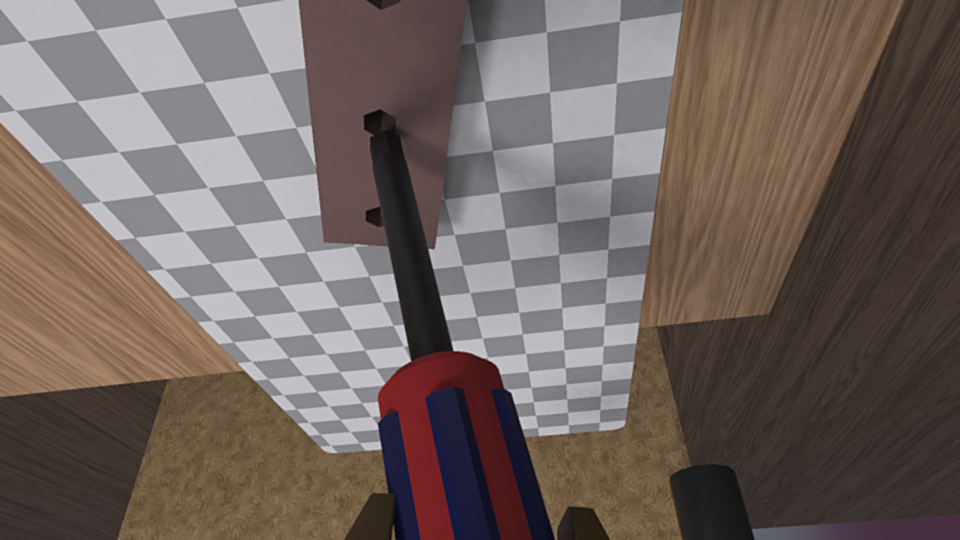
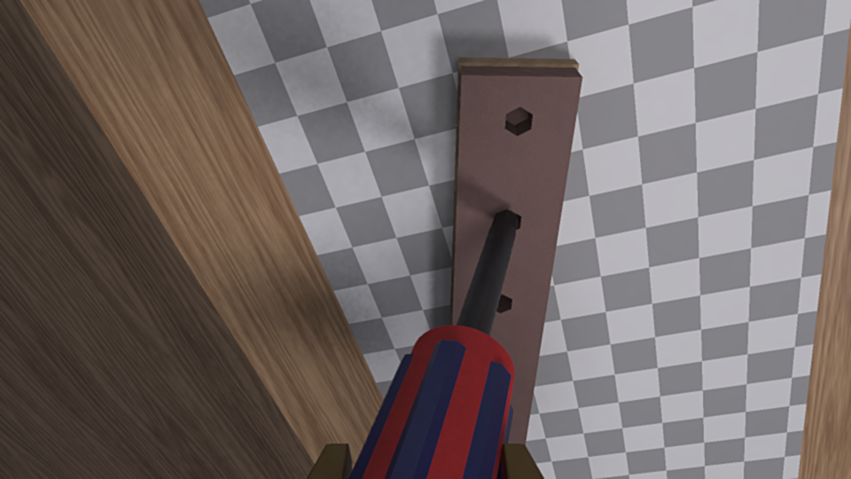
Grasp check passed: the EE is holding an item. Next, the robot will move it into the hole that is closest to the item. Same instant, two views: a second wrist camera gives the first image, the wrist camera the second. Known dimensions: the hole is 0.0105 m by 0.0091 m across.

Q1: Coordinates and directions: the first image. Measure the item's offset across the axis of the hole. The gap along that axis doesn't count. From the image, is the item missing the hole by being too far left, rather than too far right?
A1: No
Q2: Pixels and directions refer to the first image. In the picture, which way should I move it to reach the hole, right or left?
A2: left
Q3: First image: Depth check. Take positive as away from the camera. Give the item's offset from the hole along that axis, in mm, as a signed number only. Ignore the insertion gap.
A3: +3.0
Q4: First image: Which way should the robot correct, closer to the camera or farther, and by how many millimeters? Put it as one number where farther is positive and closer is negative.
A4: -3.0 mm
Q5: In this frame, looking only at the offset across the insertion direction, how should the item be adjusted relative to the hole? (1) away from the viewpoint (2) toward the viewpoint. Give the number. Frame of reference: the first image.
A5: 2
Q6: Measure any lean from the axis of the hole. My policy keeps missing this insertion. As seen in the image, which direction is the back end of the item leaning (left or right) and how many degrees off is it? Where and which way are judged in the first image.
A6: Right, 12.2 degrees
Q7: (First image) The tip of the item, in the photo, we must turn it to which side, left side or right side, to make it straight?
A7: right
